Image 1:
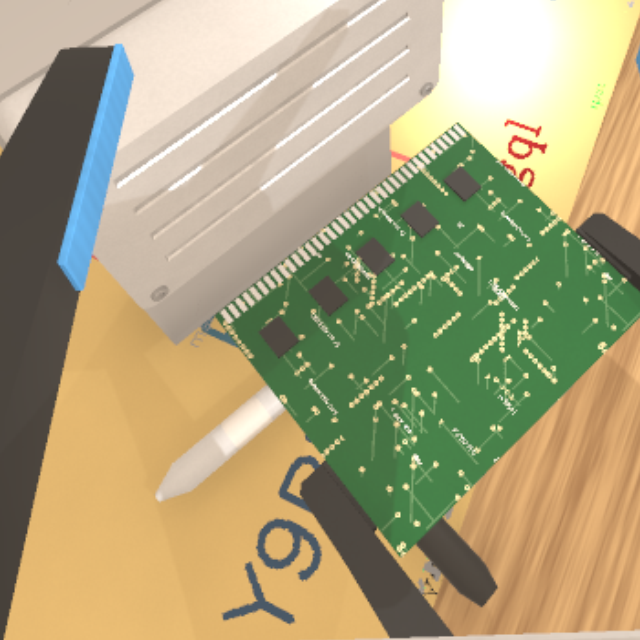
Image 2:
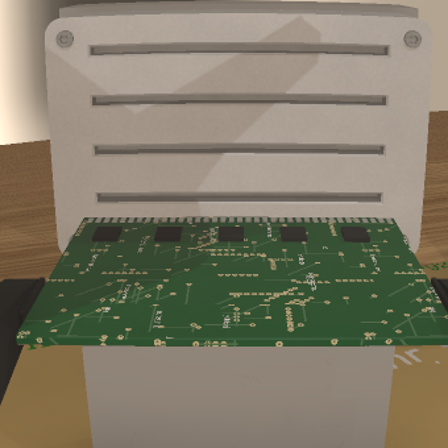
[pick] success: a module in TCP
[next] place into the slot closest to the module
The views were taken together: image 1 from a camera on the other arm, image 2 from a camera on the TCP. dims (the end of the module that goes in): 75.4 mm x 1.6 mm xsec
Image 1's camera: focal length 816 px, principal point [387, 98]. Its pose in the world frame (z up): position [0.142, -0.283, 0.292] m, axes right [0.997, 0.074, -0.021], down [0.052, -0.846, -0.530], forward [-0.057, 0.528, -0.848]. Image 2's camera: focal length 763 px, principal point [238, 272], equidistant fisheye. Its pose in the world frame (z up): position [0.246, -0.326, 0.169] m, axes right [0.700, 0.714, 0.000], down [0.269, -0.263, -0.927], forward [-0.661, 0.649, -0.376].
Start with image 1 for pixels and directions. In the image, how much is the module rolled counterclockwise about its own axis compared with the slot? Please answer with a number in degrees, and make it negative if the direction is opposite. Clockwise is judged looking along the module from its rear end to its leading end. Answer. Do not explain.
0
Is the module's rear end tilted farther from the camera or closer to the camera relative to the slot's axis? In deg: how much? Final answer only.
0 degrees
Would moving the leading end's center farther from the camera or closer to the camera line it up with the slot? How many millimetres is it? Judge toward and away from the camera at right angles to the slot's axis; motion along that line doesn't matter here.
0 mm
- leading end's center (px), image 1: [343, 213]
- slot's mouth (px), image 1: [296, 161]
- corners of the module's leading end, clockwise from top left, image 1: [219, 310], [452, 125], [452, 128], [221, 312]
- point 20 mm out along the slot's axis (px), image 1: [347, 216]
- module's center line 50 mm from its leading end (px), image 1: [491, 373]
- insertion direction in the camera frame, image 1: [-0.66, -0.63, 0.41]
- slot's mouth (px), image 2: [239, 197]
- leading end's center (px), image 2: [238, 219]
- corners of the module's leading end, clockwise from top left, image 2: [90, 217], [386, 217], [386, 223], [91, 223]
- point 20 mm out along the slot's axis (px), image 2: [239, 221]
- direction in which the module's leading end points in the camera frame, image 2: [0.00, -0.38, 0.92]
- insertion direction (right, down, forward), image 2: [0.00, -0.38, 0.93]
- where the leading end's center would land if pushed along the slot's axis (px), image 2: [238, 197]
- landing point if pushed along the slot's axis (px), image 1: [295, 161]
